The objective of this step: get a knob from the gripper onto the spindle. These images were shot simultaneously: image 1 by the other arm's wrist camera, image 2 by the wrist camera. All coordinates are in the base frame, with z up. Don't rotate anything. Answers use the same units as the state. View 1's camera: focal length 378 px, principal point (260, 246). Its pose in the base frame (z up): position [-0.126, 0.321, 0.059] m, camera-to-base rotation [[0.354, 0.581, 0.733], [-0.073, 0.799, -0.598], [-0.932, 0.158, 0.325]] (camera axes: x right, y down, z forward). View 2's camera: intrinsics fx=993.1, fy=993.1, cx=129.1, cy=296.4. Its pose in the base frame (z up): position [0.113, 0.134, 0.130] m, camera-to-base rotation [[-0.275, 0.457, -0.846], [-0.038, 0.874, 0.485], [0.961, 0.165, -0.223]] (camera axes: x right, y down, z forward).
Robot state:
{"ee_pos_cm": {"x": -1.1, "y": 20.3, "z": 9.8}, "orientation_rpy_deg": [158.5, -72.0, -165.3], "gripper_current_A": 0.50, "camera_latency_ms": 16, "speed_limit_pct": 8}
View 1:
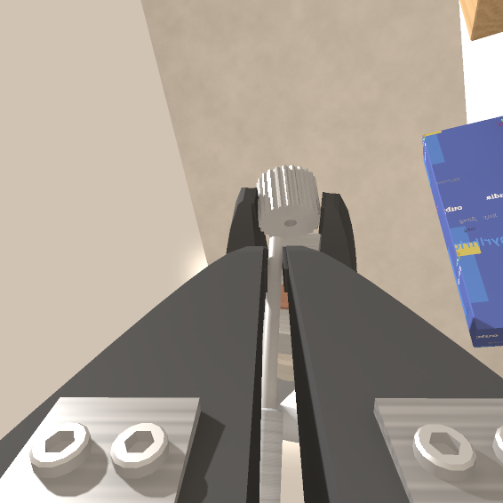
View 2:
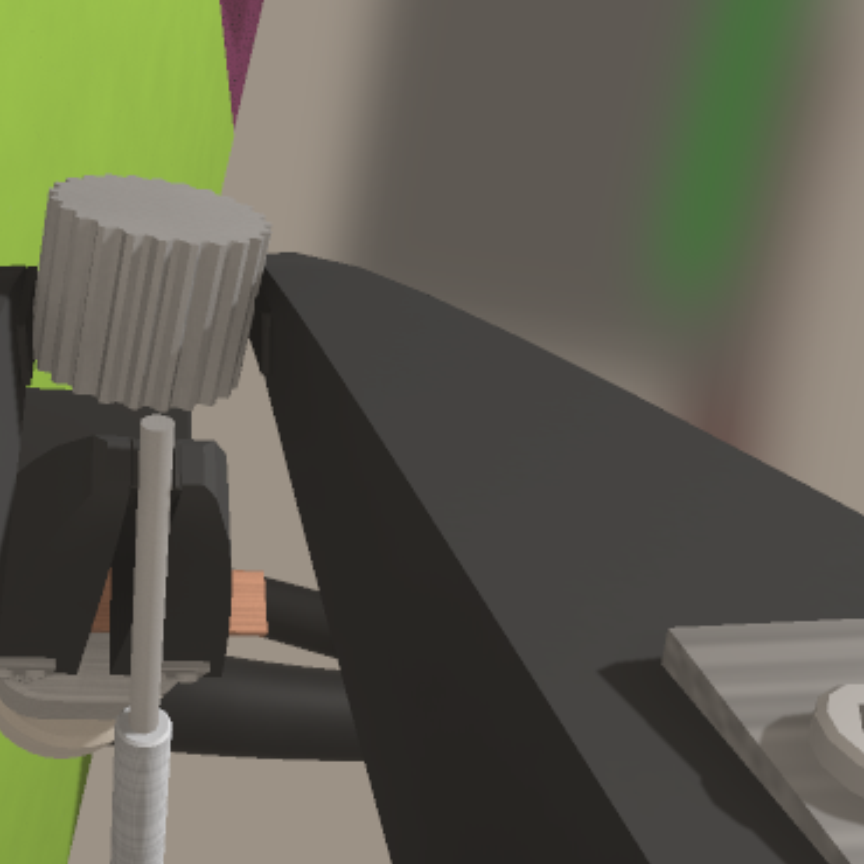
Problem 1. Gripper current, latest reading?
0.50 A

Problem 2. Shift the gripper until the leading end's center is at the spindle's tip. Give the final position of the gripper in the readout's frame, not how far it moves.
{"x": -2.6, "y": 22.4, "z": 9.9}
